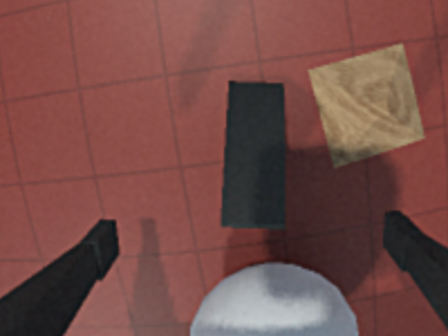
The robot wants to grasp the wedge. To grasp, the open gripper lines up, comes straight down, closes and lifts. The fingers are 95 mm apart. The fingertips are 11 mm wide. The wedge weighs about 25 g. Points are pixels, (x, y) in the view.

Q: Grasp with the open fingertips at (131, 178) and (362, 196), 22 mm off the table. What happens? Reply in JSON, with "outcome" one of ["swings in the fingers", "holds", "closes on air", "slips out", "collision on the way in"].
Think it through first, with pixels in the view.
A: Way in: clear.
The fingers overlap it by 17 mm from their tips.
Width at the pads: 23 mm
Once gripped, the pads press on it head-on.
Weight: about 25 g
Center of mass: (253, 163), 10 mm horizontally from the middle of where it's gripped
The pads can hold that.
Answer: {"outcome": "holds"}
